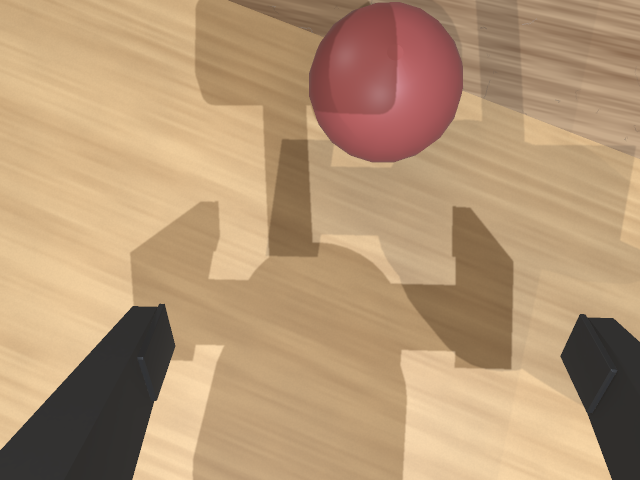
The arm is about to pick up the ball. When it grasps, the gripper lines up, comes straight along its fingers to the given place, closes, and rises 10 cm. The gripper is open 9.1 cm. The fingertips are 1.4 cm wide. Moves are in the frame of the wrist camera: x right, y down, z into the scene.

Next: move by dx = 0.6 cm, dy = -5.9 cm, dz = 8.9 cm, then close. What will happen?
A finger catches its edge, and pushes it aside.
